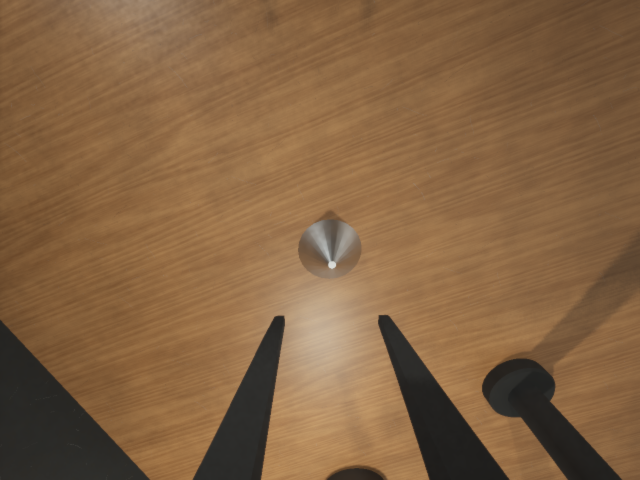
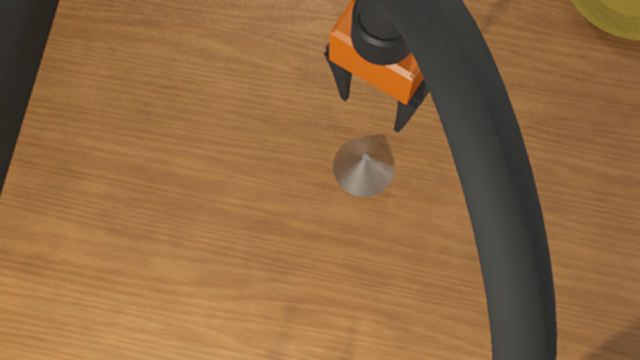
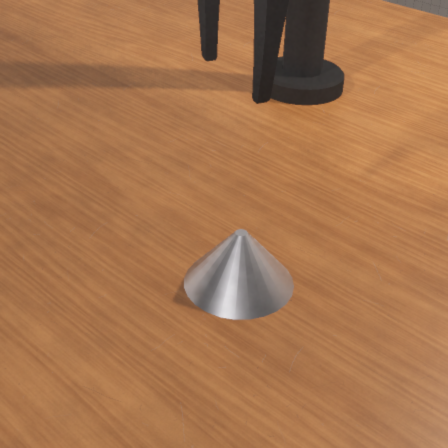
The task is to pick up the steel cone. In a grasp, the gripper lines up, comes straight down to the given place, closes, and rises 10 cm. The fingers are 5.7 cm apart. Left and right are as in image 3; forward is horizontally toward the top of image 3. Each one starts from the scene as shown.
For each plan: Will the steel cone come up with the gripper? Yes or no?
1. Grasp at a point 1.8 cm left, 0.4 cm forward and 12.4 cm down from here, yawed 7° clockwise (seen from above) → No
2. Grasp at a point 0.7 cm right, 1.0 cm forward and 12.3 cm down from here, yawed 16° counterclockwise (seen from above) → No
